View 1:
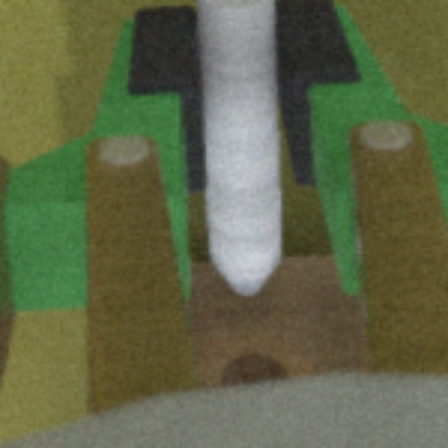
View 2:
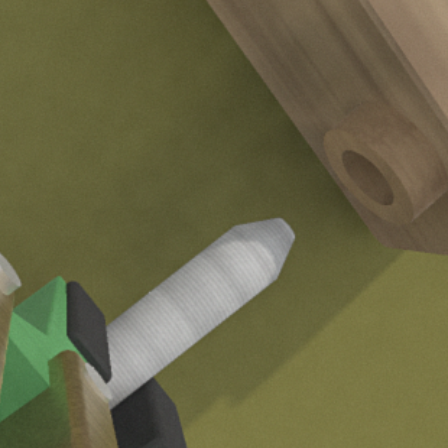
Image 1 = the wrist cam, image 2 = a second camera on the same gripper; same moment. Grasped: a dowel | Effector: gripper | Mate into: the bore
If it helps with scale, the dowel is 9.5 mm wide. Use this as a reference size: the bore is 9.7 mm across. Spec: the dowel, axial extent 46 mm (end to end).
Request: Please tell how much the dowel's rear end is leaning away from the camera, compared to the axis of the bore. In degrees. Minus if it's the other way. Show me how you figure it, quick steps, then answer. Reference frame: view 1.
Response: Tip at (246, 284)
30 mm back along its center line: (239, 97)
If it were straight, that would be at (234, 107)
The difference has a component of 9.3 px away from the camera
At about 5.45 px/mm, that's 9.3 / 5.45 = 1.7 mm
Its rear end leans asin(1.7 / 30) = 3° that way, so its tip points toward the camera
Answer: 3

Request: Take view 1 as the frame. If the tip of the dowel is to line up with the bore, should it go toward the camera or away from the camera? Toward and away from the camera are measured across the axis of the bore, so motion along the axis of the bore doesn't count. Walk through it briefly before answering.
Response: View 1: tip at (246, 284), bore at (254, 385)
View 2: tip at (286, 227), bore at (367, 177)
Let g be the gap along the axis, d the offset away from view 1's camera, and s the offset to the right in view 1
s ≈ -0.2 mm
In view 1 it looks 12.0 mm out along the axis: 0.61 g + 0.79 d = 12.0
In view 2 it looks 12.8 mm out along the axis: 0.93 g + 0.34 d - 0.13 s = 12.8
Solving: g = 11.4 mm, d = 6.4 mm
Answer: toward

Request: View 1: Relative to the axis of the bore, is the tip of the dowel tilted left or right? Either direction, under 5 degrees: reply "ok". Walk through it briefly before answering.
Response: Tip at (246, 284)
30 mm back along its center line: (239, 97)
If it were straight, that would be at (234, 107)
The difference has a component of 5.2 px right
At about 8.08 px/mm, that's 5.2 / 8.08 = 0.6 mm
Its rear end leans asin(0.6 / 30) = 1° that way, so its tip points left
Answer: ok
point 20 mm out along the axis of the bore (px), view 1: (247, 275)
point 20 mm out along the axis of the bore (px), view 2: (258, 270)
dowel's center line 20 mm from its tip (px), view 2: (175, 314)
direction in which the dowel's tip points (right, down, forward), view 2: [0.79, -0.61, 0.06]
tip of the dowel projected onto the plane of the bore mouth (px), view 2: (345, 177)
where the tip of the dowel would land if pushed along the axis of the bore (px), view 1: (250, 344)
